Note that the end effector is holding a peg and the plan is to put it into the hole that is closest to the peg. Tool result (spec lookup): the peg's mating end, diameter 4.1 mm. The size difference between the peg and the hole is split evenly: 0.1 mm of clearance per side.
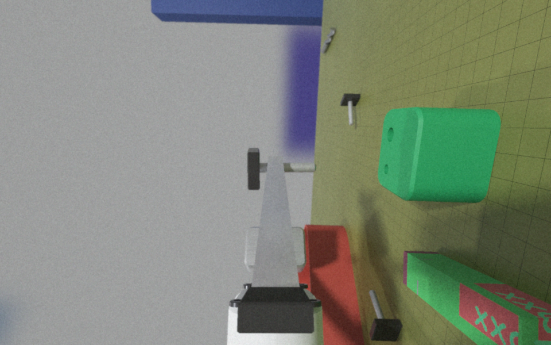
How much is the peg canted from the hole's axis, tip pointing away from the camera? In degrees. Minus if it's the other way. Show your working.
If it were straight, the peg would be seen about 82° from end-on
It's seen about 77° from end-on
Its tail end leans 82 - 77 = 5° toward the camera, so its tip points away from the camera
Final answer: 5
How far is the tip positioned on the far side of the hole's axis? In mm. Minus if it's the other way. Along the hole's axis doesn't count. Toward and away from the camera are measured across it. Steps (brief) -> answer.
Tip at (315, 167), hole at (386, 169)
Gap along the axis ≈ 31.3 mm
Pushed straight in, it lands at (388, 169)
Its miss has a component of 2.7 px toward the camera
Scale that way ≈ 0.98 px/mm
Offset = 2.7 / 0.98 = 2.8 mm
Final answer: -2.8
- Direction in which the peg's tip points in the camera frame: [1.00, -0.01, 0.08]
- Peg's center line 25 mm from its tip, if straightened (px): (256, 165)
